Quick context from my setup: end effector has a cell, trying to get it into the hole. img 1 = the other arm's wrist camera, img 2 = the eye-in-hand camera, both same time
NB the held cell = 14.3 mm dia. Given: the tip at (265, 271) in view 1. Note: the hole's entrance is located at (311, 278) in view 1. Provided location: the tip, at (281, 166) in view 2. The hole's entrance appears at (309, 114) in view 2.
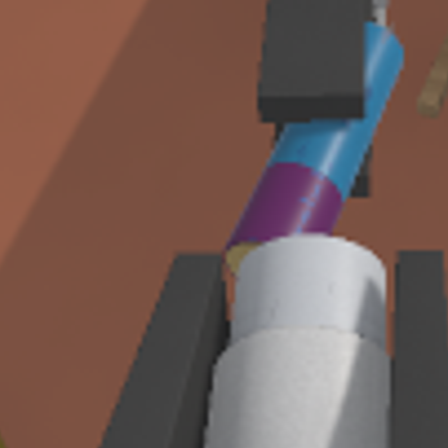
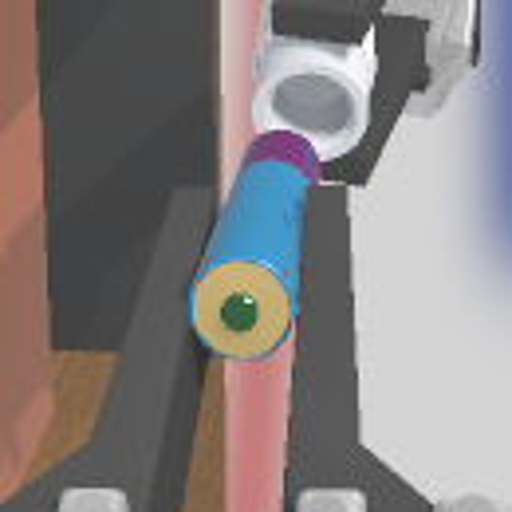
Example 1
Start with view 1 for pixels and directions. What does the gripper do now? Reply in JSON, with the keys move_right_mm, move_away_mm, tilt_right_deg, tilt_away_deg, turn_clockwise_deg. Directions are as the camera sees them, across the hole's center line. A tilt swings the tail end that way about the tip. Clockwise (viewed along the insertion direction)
{"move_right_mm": 7.0, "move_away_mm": -6.4, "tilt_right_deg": -18, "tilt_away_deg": 2, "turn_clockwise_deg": 0}
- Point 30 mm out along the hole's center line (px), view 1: (320, 119)
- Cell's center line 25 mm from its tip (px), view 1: (321, 147)
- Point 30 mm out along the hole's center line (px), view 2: (300, 231)
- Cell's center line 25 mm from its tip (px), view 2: (264, 226)
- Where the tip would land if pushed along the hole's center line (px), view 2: (283, 149)
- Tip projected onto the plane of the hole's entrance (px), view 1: (262, 300)
